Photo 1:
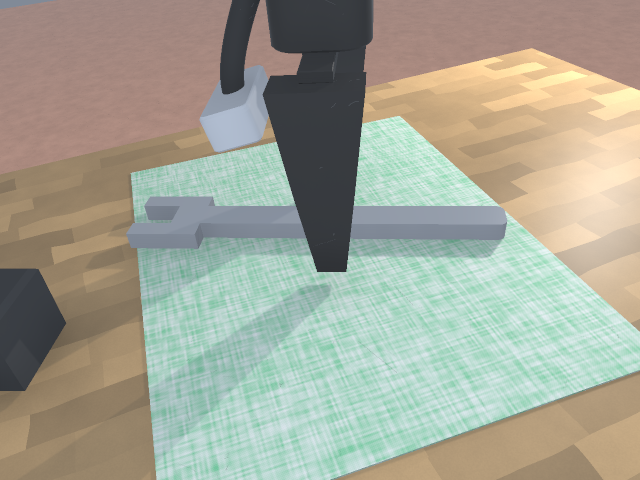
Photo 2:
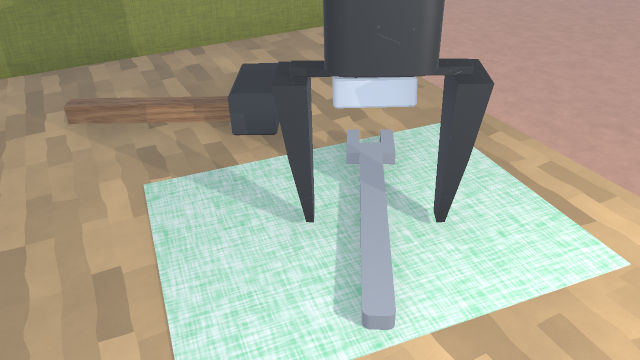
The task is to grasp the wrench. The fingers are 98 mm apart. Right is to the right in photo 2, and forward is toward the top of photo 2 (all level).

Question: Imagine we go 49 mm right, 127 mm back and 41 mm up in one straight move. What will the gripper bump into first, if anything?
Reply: Nothing
